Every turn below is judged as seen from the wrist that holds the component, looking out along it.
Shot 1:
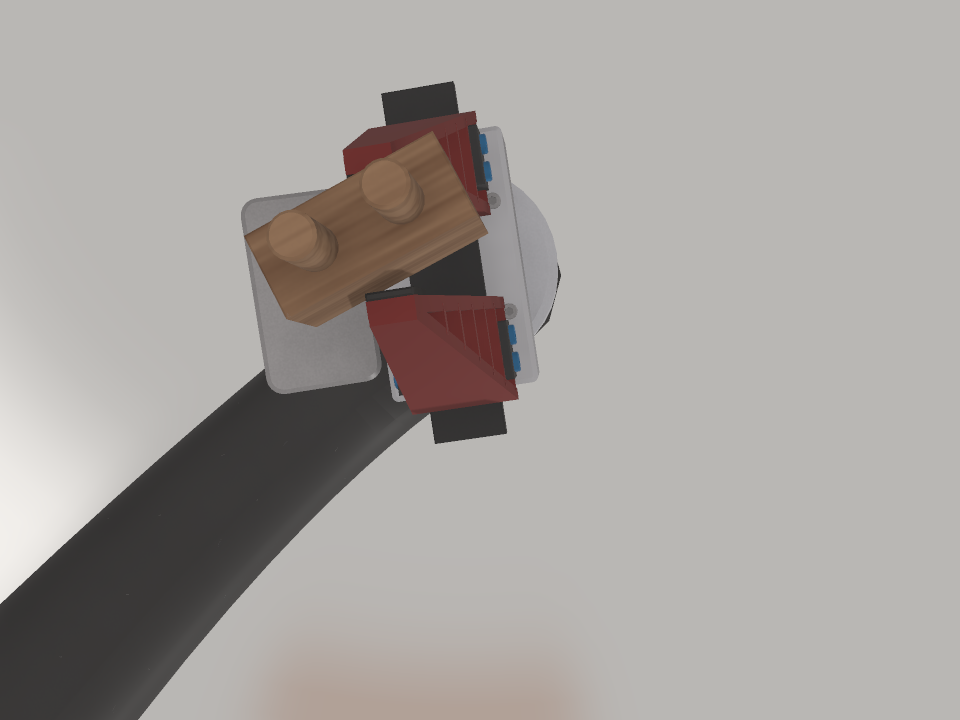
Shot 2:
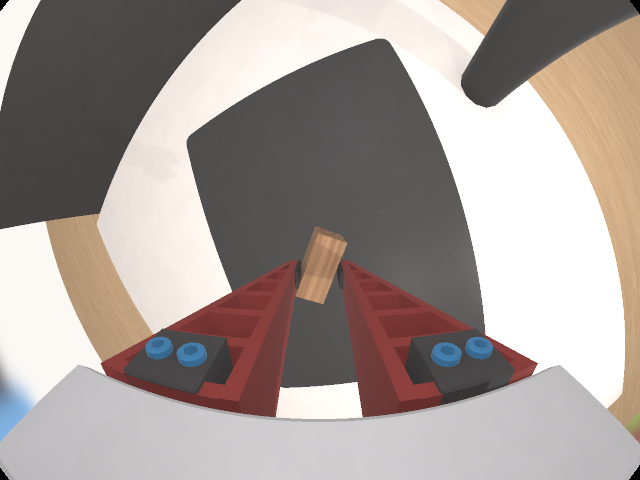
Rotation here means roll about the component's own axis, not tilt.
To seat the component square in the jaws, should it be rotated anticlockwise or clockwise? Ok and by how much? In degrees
20 degrees anticlockwise
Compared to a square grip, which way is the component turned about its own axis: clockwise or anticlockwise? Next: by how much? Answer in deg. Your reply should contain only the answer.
20 degrees clockwise
